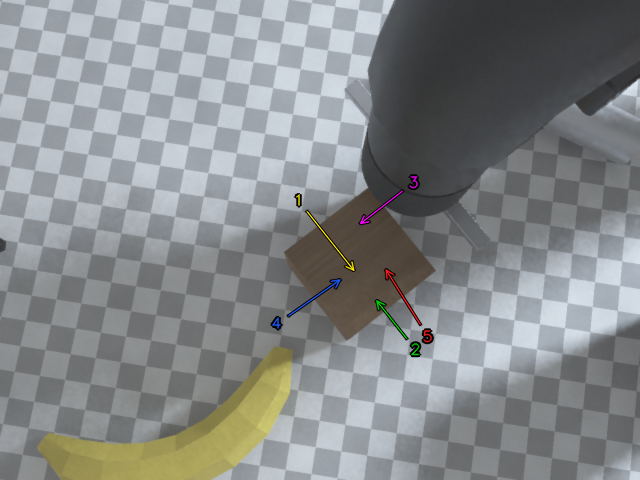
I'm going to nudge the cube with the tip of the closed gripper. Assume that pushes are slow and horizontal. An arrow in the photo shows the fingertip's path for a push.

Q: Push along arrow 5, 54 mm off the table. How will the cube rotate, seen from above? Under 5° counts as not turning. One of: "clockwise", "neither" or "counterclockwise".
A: counterclockwise
